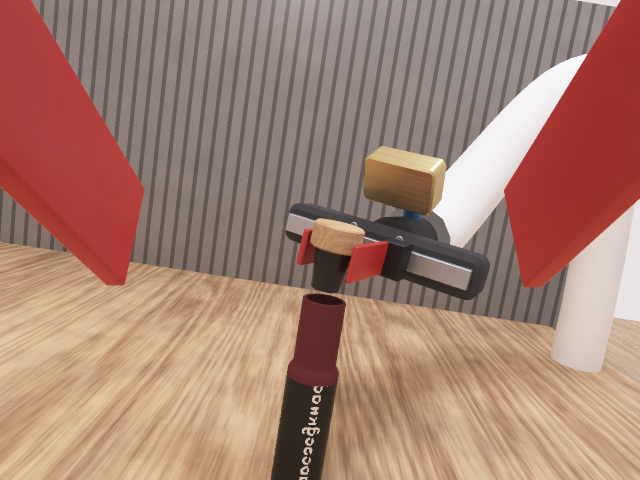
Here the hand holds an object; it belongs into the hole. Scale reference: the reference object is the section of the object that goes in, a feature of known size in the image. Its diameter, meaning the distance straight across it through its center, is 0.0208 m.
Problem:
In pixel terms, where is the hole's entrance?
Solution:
(324, 299)

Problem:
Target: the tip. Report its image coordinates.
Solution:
(325, 288)

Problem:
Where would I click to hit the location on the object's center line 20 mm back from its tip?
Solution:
(333, 255)

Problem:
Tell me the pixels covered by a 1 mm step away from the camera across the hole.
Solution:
0.4

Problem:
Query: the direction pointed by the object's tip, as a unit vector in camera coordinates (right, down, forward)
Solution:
[-0.23, 0.96, 0.18]

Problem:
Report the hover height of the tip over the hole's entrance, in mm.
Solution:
7.1

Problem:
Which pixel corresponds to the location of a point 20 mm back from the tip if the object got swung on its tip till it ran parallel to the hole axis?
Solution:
(330, 254)

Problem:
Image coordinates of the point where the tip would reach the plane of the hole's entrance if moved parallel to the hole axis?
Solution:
(323, 300)

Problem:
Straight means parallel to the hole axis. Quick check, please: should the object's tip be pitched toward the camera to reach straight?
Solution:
Yes

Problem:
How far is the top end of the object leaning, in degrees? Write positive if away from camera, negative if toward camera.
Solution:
-3°

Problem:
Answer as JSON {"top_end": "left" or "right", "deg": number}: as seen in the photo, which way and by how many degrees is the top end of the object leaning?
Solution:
{"top_end": "right", "deg": 4}

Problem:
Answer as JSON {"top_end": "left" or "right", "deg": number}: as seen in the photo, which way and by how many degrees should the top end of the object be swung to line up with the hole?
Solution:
{"top_end": "left", "deg": 4}

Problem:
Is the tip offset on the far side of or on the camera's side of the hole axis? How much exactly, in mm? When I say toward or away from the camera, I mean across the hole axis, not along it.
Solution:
Hard to tell from this view: probably between 5.0 mm to the camera's side and 6.0 mm to the far side. A closer look or another angle would help.

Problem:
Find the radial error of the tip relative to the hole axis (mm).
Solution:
2.0
